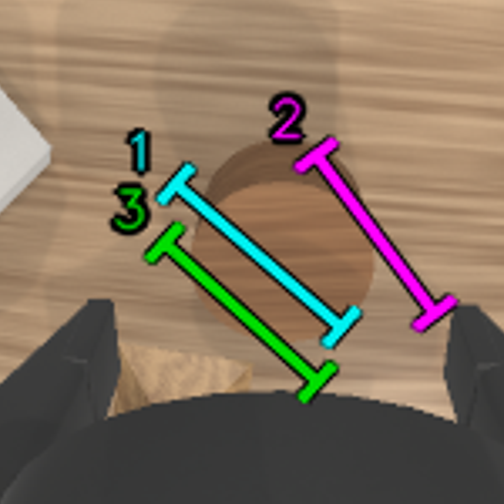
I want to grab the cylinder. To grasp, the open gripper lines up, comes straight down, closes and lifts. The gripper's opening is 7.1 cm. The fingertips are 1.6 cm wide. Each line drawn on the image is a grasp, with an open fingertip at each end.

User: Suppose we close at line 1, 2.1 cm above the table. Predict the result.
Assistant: It's held firmly, and lifts cleanly.
